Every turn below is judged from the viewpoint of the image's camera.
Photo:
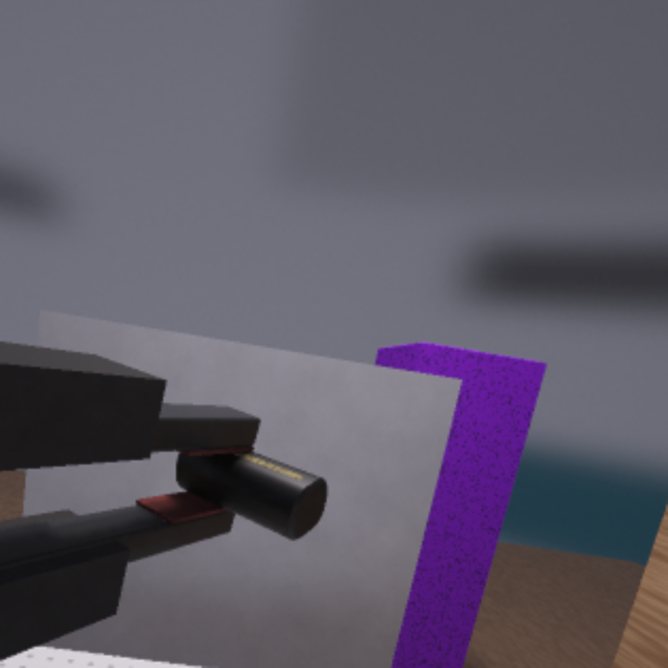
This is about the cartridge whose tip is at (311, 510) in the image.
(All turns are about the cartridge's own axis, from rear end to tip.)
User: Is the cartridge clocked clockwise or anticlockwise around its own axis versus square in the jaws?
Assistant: anticlockwise
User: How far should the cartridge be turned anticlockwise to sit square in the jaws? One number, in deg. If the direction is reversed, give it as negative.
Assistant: -15
